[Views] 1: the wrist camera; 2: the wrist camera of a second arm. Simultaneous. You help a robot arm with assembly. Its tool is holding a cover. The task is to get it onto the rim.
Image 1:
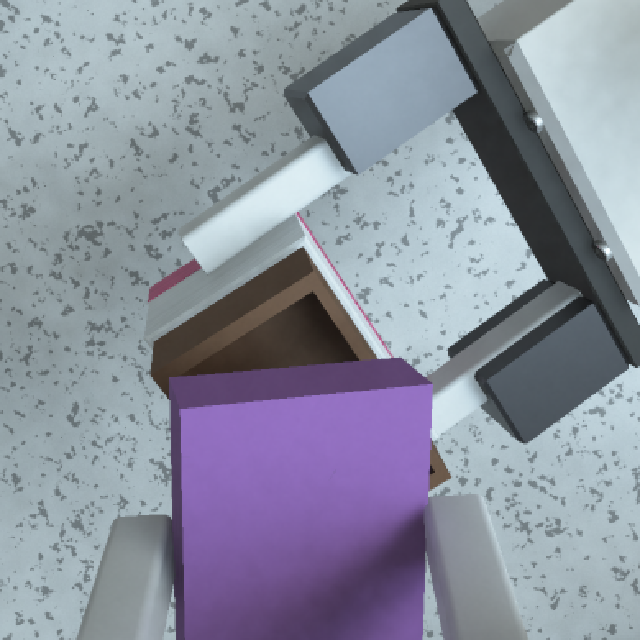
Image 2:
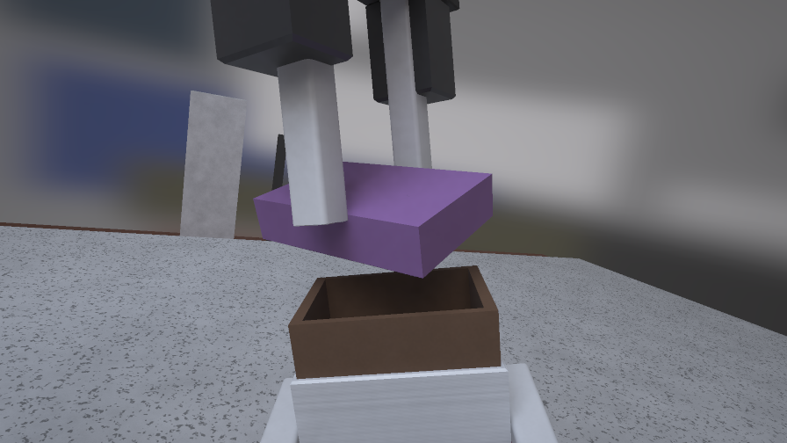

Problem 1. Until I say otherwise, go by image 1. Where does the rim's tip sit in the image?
(307, 428)

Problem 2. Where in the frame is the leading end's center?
(287, 522)

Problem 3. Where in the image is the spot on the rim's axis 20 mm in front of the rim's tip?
(323, 490)

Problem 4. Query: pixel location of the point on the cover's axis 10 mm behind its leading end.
(304, 555)

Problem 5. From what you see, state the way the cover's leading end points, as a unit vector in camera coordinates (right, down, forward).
[-0.26, -0.19, 0.95]

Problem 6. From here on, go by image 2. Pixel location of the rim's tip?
(394, 291)

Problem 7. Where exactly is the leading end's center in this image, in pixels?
(376, 228)

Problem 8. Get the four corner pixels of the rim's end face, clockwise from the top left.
(317, 277), (477, 265), (498, 310), (287, 325)

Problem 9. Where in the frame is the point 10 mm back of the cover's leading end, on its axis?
(372, 196)

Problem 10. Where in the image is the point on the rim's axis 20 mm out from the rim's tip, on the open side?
(387, 222)

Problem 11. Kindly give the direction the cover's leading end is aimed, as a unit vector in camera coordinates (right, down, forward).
[0.11, 0.91, 0.39]

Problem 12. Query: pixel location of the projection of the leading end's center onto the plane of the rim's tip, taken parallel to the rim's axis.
(382, 281)

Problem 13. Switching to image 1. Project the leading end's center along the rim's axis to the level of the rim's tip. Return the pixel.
(278, 468)

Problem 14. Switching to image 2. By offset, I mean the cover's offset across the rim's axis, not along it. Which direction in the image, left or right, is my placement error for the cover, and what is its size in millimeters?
Left, 3.1 mm

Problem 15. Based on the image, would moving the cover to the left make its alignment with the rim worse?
Yes

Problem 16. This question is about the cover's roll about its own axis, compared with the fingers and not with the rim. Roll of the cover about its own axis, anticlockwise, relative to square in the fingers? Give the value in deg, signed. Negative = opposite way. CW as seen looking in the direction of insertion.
-5.6

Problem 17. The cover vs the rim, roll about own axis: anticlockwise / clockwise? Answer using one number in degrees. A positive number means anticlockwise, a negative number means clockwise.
-33.6

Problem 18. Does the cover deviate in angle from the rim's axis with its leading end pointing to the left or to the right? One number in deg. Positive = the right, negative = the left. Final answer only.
1.1

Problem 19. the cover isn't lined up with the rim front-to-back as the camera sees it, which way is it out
back, away from the camera

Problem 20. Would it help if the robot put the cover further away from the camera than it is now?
No

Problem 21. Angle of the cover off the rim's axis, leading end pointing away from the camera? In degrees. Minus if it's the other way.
10.4

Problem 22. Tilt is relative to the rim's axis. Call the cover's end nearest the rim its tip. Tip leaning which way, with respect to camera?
Away from the camera.
